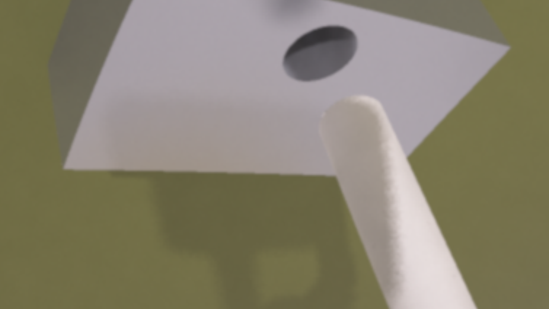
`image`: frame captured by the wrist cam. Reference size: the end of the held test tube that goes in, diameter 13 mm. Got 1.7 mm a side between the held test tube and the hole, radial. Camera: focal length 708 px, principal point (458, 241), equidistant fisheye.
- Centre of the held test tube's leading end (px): (349, 116)
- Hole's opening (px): (320, 54)
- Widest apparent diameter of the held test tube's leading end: 61 px
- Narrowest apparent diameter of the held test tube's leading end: 37 px
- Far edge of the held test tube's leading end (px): (356, 132)
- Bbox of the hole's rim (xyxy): [282, 25, 357, 81]
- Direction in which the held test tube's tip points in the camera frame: [-0.39, -0.82, 0.42]
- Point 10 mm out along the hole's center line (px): (337, 89)
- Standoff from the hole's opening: 16.9 mm
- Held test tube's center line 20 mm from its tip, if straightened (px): (389, 201)
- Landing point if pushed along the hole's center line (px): (320, 54)

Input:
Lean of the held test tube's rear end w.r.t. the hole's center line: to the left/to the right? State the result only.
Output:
Left

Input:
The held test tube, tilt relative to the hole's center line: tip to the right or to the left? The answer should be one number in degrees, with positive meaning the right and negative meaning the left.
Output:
2

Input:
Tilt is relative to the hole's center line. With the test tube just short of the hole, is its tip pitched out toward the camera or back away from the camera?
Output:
Back away from the camera

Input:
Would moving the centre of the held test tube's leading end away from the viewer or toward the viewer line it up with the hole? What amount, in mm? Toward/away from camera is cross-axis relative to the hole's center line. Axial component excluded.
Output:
Toward, 0.1 mm

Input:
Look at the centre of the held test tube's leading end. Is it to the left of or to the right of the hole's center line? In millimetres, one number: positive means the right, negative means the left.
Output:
0.0
